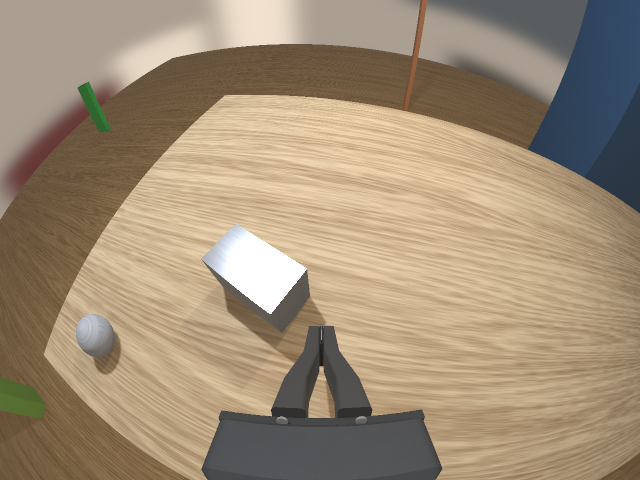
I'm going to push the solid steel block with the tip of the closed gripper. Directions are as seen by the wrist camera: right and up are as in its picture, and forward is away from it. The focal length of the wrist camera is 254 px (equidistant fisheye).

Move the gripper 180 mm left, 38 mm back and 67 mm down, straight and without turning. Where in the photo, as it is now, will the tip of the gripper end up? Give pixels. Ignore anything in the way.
(112, 398)

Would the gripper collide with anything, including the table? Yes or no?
No
